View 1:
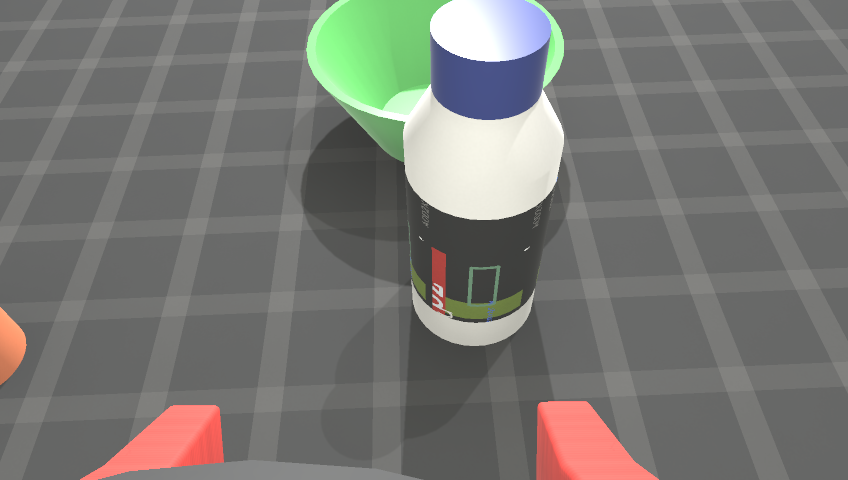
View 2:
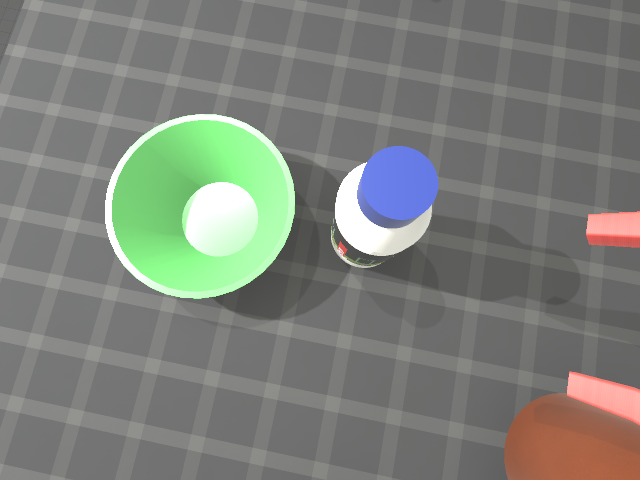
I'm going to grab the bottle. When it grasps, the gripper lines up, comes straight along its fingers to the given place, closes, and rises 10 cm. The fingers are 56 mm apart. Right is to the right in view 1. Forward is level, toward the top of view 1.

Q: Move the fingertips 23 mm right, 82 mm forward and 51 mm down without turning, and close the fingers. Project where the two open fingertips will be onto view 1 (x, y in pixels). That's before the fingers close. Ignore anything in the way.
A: (387, 258) and (562, 256)

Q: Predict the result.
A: It's held firmly, and lifts cleanly.

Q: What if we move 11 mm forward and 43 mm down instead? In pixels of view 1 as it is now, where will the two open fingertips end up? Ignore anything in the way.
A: (278, 473) and (510, 471)

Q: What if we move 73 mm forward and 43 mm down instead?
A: (308, 266) and (492, 264)

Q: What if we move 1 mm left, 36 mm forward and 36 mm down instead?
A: (284, 367) and (502, 364)

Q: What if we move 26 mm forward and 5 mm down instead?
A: (254, 335) and (519, 332)

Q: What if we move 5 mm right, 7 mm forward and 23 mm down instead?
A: (280, 457) and (543, 455)
